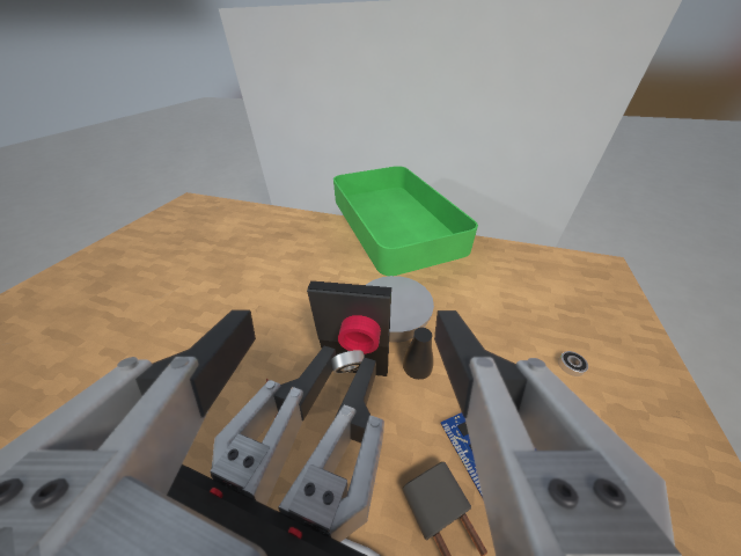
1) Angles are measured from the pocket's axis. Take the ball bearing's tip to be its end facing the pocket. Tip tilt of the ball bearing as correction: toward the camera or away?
As correction, the tip should be tilted 15° away from the camera.
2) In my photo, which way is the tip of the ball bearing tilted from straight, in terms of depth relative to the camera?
Toward the camera
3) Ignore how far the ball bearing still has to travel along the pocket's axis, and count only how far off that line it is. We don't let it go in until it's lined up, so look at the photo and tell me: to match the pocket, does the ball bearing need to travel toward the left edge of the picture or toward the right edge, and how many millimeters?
Toward the right edge, 5 mm
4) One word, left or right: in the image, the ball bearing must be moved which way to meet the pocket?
right
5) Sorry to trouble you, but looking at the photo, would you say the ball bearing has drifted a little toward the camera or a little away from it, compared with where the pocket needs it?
toward
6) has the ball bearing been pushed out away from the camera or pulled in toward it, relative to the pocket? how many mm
pulled in toward the camera, 4 mm
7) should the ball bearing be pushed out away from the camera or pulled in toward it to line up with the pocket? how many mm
pushed out away from the camera, 4 mm
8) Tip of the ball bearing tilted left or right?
Left
